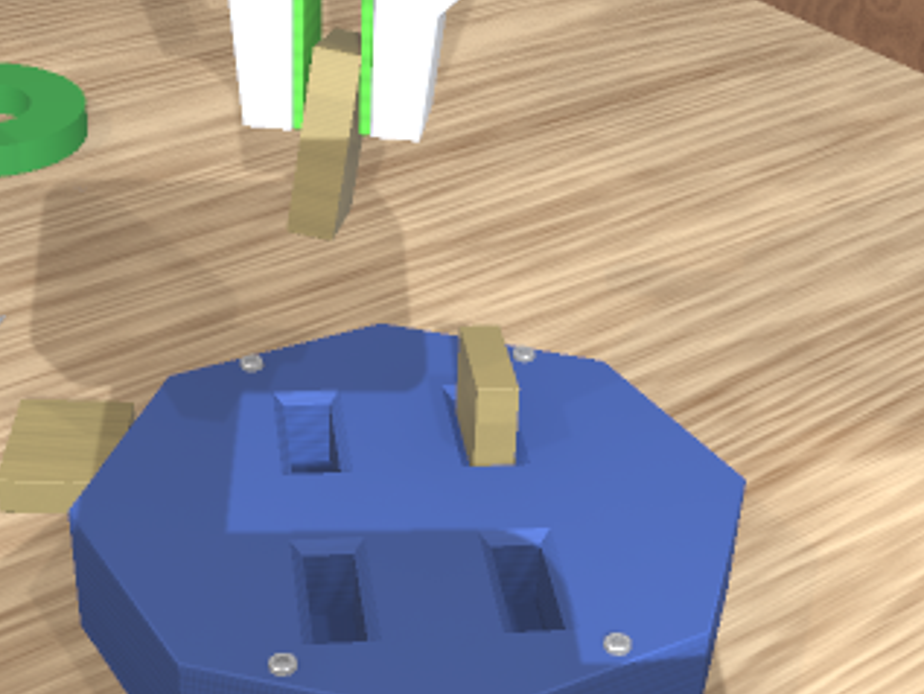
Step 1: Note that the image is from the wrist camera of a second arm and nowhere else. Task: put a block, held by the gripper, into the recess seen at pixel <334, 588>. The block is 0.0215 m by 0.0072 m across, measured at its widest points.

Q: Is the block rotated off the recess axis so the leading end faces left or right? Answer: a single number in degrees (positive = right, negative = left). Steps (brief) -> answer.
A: Leading end at [319, 220]
20 mm back along its center line: [339, 93]
If it were straight, that would be at [318, 99]
The difference has a component of 20.8 px right
At about 6.63 px/mm, that's 20.8 / 6.63 = 3.1 mm
Its tail end leans asin(3.1 / 20) = 9° that way, so its leading end points left
=> -9
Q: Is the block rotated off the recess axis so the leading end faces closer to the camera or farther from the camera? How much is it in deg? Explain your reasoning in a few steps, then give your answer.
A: If it were straight, the block would be seen about 63° from end-on
It's seen about 76° from end-on
Its tail end leans 76 - 63 = 13° farther from the camera, so its leading end points closer to the camera
=> closer, 13 degrees
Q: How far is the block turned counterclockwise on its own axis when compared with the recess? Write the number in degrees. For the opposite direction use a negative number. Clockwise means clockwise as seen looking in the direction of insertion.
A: -14
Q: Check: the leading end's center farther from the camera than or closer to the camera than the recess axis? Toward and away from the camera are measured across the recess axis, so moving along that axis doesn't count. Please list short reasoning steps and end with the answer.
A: Leading end at [319, 220], recess at [334, 588]
Gap along the axis ≈ 43.0 mm
Pushed straight in, it lands at [321, 449]
Its miss has a component of 139.5 px farther from the camera
Scale that way ≈ 3.57 px/mm
Offset = 139.5 / 3.57 = 39.1 mm
=> farther
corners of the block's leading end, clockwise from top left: [307, 201], [350, 210], [332, 241], [286, 231]
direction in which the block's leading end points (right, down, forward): [-0.20, 0.89, 0.42]
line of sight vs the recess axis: 52 degrees
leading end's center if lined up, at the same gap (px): [334, 348]
